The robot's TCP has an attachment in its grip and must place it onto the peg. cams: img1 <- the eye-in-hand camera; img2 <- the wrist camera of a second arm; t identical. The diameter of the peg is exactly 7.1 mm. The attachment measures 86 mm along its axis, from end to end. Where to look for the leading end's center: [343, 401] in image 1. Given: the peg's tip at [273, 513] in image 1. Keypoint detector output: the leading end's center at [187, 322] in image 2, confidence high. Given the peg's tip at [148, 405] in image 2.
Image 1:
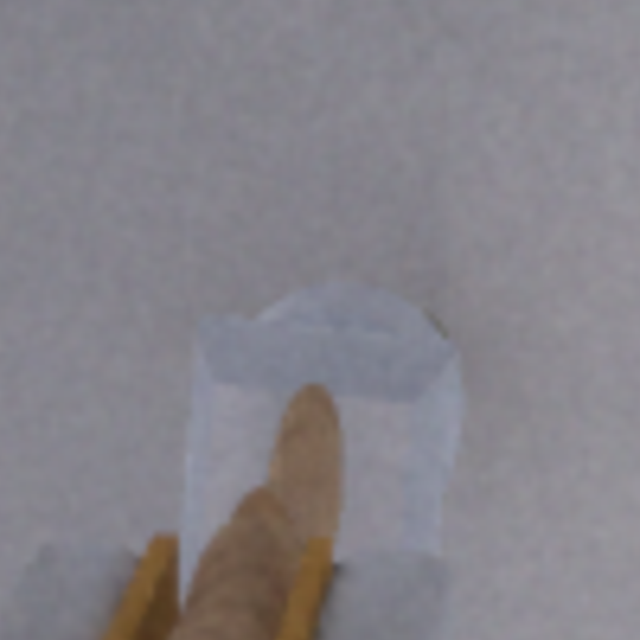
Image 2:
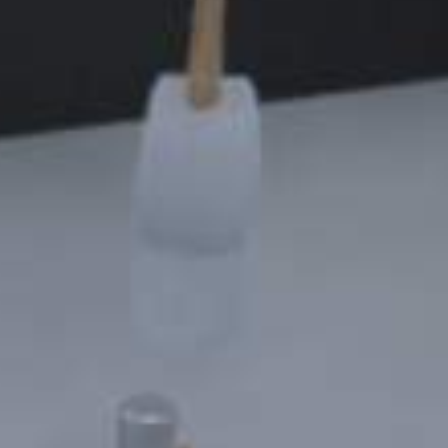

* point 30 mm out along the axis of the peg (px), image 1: [227, 572]
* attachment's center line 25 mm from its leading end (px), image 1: [310, 479]
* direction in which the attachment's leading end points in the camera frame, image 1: [0.03, -0.22, 0.98]
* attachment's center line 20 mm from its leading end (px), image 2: [198, 170]
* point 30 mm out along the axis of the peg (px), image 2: [161, 164]
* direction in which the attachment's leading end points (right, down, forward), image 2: [0.00, 0.81, 0.59]
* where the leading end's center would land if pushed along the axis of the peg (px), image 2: [184, 378]
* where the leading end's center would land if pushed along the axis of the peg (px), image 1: [351, 392]

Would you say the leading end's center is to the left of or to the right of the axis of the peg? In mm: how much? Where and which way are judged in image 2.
4.2 mm right

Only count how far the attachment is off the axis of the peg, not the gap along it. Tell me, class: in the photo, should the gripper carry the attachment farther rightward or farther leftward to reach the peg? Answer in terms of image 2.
It should carry it farther leftward.

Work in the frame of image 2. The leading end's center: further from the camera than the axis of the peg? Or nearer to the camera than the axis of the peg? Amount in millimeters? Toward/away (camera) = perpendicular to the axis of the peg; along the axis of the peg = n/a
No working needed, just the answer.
7.7 mm further

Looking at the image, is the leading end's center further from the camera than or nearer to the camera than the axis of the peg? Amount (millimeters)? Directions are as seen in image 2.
7.7 mm further

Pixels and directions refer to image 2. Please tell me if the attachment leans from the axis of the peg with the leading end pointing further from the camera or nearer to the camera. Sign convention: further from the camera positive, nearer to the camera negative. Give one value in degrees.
5

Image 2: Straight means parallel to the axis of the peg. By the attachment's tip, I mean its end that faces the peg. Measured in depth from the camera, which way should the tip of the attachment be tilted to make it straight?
Toward the camera

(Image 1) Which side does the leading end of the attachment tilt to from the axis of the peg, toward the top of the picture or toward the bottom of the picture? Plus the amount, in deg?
5° up

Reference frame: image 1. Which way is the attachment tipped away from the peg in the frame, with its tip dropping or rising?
rising

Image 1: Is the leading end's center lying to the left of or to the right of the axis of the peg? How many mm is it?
4.8 mm right

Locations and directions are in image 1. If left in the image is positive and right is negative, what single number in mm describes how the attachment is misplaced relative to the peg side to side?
-4.8 mm
